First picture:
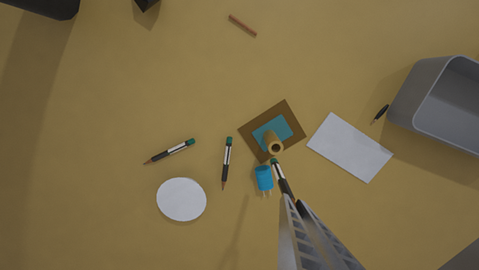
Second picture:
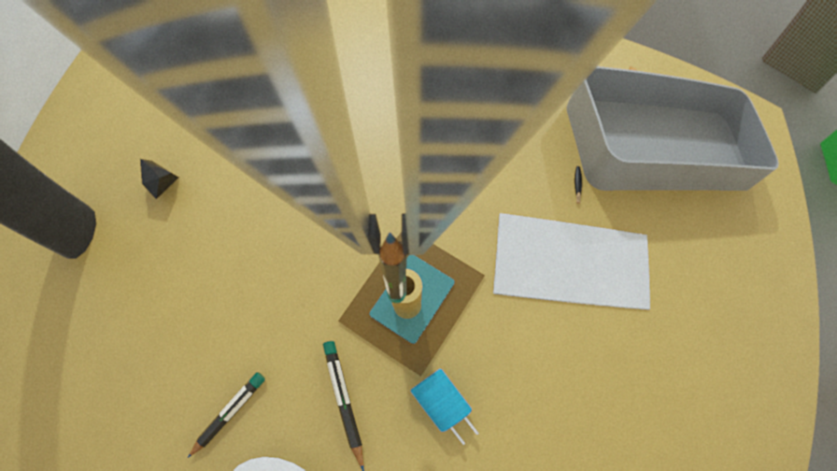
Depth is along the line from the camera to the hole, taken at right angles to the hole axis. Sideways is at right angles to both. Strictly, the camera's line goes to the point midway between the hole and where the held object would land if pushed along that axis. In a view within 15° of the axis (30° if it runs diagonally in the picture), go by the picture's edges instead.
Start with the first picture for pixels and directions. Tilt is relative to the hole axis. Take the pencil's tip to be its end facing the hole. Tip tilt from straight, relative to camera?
3° toward the camera.
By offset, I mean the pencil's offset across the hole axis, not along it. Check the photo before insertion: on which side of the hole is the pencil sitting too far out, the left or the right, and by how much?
The left, 10.9 mm
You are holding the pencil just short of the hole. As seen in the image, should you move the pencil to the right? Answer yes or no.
Yes
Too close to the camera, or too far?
Too far.
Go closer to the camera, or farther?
Closer.
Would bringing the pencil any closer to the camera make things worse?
No
